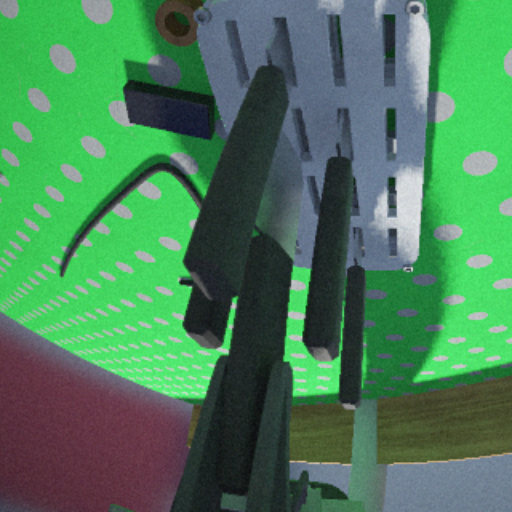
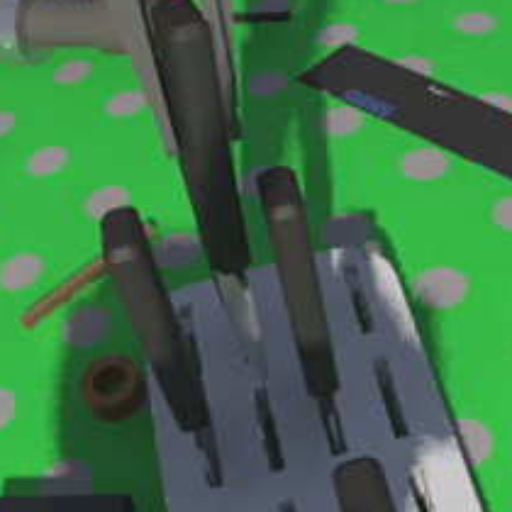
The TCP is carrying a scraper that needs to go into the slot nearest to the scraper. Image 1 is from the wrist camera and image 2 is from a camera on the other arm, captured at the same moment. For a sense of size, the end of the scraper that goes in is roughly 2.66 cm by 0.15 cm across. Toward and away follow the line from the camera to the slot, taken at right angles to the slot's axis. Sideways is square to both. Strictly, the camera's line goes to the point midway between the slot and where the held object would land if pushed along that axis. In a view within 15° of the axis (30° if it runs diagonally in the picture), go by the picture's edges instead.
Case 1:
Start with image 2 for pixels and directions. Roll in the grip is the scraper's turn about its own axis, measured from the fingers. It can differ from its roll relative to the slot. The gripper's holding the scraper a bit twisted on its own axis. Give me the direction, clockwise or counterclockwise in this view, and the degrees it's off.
Counterclockwise, 14°
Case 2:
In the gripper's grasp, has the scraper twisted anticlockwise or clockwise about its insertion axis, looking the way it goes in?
Anticlockwise
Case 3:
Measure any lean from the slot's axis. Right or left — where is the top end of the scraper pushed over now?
It is pushed over to the right.
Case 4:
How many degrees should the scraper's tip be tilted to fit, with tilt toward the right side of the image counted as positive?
3°
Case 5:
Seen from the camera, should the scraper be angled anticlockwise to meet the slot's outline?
No
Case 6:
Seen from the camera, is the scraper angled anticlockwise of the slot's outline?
Yes
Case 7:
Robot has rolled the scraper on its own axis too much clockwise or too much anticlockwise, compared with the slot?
anticlockwise
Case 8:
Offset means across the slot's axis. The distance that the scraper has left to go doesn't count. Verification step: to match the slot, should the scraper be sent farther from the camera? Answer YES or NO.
NO
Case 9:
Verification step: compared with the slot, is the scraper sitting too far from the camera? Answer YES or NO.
YES
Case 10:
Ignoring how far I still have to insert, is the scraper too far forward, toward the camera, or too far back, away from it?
It's too far back.
